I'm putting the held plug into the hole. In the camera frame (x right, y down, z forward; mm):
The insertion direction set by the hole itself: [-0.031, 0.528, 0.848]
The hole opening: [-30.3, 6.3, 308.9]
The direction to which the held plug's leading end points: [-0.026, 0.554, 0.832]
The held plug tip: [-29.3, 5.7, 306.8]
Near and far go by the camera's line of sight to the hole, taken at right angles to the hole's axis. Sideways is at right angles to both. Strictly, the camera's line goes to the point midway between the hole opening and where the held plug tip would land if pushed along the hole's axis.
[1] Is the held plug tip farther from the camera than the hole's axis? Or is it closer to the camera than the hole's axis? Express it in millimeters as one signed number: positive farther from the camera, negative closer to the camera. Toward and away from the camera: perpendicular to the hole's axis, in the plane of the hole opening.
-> -0.7
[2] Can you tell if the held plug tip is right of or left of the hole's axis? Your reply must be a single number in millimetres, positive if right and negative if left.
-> 0.9
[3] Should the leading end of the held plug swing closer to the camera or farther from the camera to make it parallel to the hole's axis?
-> farther
